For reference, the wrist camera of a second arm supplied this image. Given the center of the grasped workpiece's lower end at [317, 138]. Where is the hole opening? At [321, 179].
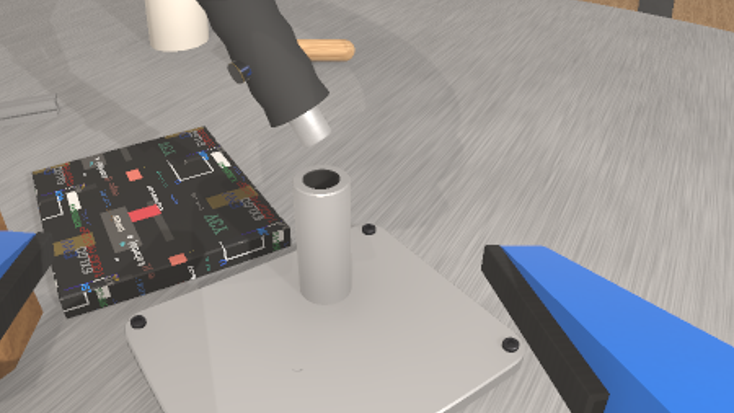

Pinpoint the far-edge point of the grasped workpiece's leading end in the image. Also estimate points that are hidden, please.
[319, 134]

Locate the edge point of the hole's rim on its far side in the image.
[320, 169]

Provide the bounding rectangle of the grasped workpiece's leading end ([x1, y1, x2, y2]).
[304, 130, 330, 147]

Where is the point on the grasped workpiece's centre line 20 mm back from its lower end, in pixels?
[278, 73]

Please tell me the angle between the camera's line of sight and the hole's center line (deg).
58 degrees

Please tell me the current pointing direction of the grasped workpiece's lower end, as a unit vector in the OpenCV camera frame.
[0.49, 0.84, 0.22]

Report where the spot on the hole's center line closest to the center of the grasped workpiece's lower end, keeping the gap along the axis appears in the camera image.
[319, 138]

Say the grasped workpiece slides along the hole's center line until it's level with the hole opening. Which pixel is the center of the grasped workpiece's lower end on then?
[319, 178]

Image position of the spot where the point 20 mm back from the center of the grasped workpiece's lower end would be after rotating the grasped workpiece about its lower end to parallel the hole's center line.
[314, 67]

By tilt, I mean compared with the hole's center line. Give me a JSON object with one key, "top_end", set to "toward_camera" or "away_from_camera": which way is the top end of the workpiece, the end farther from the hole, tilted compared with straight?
{"top_end": "away_from_camera"}

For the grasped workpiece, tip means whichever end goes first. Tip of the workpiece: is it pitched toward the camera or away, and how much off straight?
Toward, 14°

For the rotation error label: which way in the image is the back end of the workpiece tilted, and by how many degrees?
Left, 28°

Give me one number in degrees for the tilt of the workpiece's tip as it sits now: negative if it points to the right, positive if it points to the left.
-28°

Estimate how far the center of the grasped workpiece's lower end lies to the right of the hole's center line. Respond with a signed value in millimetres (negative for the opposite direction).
-0.5

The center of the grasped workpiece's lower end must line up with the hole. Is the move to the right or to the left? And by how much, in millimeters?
Right, 0.5 mm
